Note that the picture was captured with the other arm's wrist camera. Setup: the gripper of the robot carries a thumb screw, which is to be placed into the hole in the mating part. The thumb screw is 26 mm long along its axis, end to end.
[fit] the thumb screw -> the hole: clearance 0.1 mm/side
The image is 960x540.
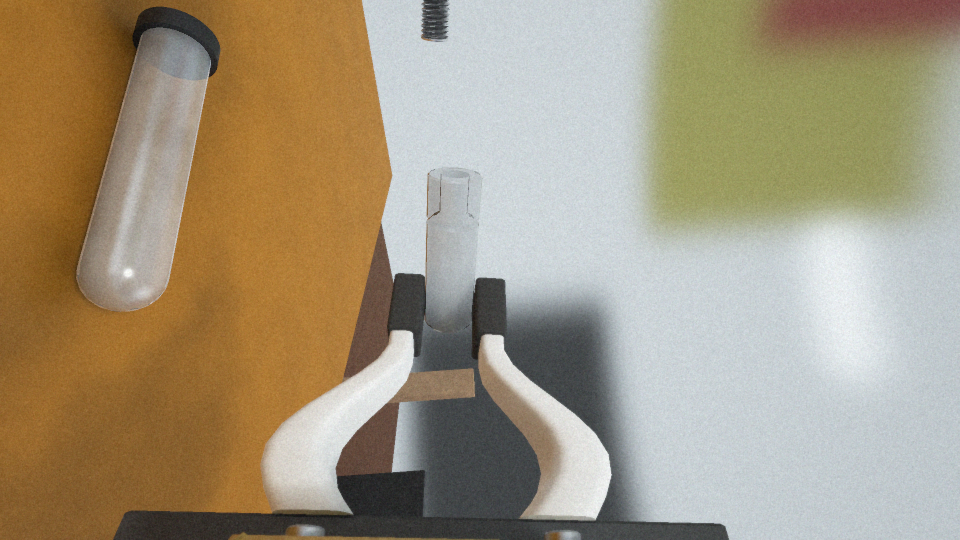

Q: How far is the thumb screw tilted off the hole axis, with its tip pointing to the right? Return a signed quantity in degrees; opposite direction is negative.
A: 0

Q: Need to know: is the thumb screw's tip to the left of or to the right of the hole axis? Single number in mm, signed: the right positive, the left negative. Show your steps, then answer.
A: Tip at [434, 39], hole at [455, 174]
Gap along the axis ≈ 25.8 mm
Pushed straight in, it lands at [431, 161]
Its miss has a component of 23.8 px to the left
Scale that way ≈ 4.44 px/mm
Offset = 23.8 / 4.44 = 5.4 mm
Answer: -5.4

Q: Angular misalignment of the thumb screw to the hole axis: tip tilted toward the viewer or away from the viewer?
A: away

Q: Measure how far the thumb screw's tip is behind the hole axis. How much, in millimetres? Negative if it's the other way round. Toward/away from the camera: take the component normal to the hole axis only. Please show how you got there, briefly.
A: Tip at [434, 39], hole at [455, 174]
Gap along the axis ≈ 25.8 mm
Pushed straight in, it lands at [431, 161]
Its miss has a component of 11.1 px away from the viewer
Scale that way ≈ 1.13 px/mm
Offset = 11.1 / 1.13 = 9.8 mm
Answer: 9.8

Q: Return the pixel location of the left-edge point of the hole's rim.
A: [440, 173]

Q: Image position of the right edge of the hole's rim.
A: [469, 174]

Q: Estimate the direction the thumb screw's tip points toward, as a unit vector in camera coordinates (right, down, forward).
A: [-0.08, 0.81, 0.58]

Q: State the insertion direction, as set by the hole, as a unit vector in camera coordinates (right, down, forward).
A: [-0.07, 0.89, 0.45]

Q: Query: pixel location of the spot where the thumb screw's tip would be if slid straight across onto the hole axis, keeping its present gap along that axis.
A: [461, 41]
